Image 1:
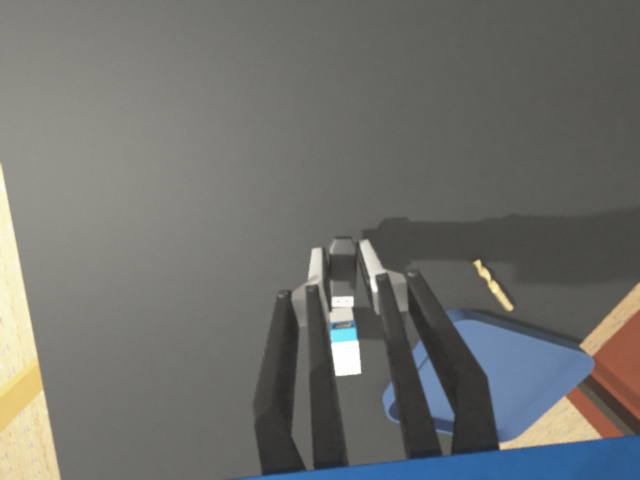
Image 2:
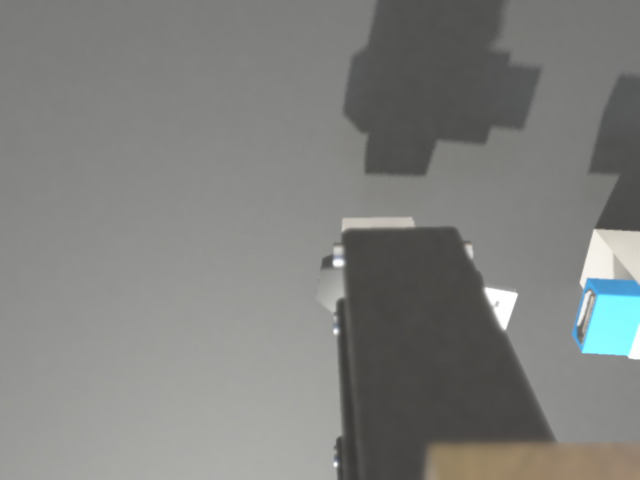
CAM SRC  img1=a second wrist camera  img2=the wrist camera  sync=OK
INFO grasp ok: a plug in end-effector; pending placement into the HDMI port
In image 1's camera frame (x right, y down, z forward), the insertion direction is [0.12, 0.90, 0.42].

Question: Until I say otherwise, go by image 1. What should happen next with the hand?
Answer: Tilt the plug's back end 6° left and 3° towards the camera, pivoting on its tip. Move the plug 1 mm left and 3 mm away from the camera. Then push it straight in.
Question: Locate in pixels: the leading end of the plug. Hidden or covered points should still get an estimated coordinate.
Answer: (342,304)
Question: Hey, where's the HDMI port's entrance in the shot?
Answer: (342,325)
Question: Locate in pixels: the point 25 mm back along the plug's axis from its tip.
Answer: (342,273)
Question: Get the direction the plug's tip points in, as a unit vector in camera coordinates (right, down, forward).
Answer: [0.02, 0.93, 0.37]
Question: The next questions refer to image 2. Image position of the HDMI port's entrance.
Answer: (584,314)
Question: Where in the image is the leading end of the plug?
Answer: (508,312)
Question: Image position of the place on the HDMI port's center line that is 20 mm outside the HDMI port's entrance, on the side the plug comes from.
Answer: (509,310)
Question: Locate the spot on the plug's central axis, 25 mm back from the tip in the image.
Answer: (414,295)
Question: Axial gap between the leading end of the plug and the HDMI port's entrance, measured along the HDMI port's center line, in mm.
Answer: 21 mm
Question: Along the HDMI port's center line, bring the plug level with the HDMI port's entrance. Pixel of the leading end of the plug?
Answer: (589,316)
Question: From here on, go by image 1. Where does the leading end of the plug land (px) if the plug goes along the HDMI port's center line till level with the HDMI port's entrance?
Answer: (344,327)
